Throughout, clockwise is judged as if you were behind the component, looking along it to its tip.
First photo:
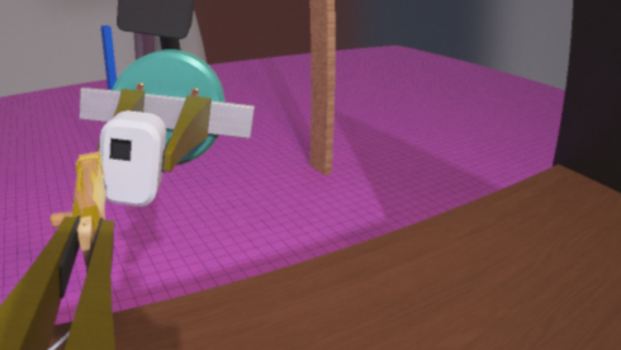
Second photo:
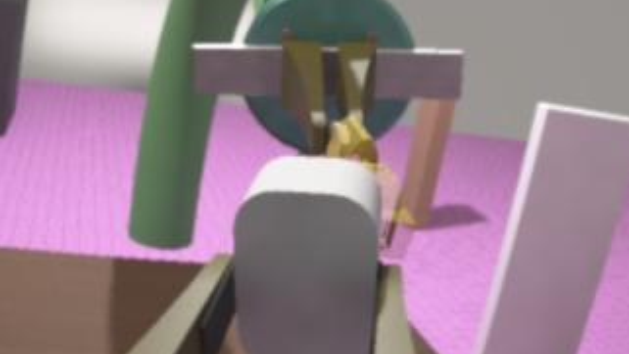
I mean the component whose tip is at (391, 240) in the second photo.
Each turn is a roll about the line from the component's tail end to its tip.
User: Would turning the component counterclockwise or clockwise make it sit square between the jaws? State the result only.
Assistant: clockwise
